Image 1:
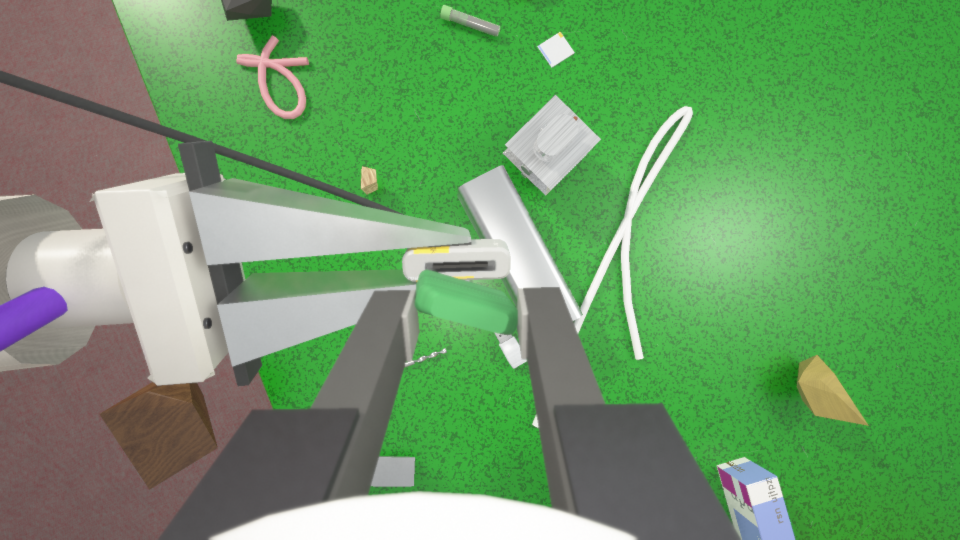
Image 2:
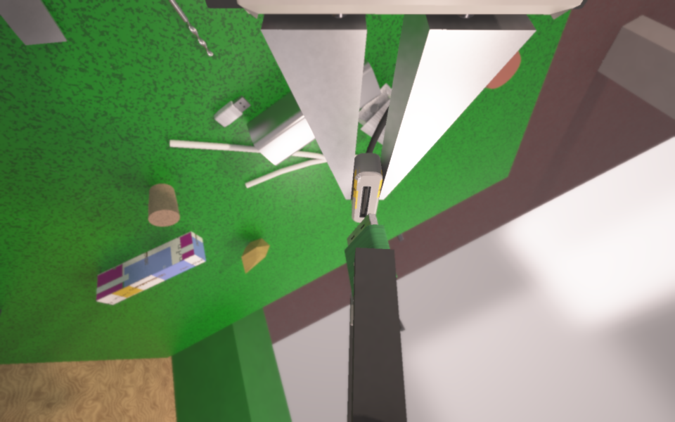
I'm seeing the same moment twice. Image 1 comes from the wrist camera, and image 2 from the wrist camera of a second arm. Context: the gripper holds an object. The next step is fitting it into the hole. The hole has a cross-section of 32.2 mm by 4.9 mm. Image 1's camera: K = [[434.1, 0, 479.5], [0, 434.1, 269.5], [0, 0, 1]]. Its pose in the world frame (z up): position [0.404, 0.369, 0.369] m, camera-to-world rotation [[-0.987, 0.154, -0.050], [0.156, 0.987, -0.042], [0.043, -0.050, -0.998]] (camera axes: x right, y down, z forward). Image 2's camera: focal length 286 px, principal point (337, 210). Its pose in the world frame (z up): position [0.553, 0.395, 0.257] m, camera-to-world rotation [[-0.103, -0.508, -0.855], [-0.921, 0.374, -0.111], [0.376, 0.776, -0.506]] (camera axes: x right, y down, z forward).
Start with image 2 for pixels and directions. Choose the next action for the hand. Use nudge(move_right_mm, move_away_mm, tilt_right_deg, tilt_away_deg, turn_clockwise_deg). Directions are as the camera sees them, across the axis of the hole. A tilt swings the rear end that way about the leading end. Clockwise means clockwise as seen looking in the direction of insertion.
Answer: nudge(3.7, 0.4, -8, -7, -20)
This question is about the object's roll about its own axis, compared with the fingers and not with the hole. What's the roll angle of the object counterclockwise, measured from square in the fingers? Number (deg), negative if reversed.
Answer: -19
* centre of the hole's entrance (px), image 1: (460, 266)
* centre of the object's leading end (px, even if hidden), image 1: (459, 288)
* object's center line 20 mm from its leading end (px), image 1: (464, 299)
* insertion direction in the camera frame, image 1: [-0.03, -0.33, 0.94]
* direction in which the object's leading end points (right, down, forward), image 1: [-0.13, -0.17, 0.98]
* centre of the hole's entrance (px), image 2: (364, 203)
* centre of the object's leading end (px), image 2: (359, 227)
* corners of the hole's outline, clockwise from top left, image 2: (362, 186), (371, 186), (366, 217), (359, 217)
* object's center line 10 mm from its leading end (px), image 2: (363, 242)
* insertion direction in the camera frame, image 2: [0.00, -0.82, 0.57]
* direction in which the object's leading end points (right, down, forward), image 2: [-0.16, -0.87, 0.48]
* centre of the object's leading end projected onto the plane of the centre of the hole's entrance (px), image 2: (358, 203)
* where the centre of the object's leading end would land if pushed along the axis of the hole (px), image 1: (460, 274)
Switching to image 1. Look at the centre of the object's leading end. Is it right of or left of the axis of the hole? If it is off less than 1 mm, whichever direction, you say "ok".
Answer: ok
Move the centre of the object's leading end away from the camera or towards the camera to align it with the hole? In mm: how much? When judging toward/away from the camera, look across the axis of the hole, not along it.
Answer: 3.7 mm towards
